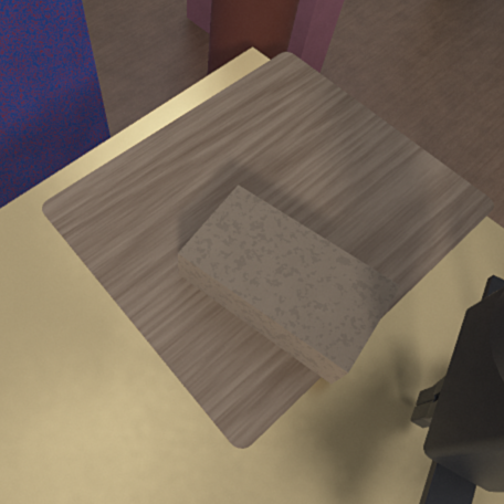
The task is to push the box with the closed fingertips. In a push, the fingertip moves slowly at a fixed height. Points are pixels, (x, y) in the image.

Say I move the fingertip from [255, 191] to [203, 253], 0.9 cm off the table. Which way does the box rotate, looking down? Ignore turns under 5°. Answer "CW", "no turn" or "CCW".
CCW
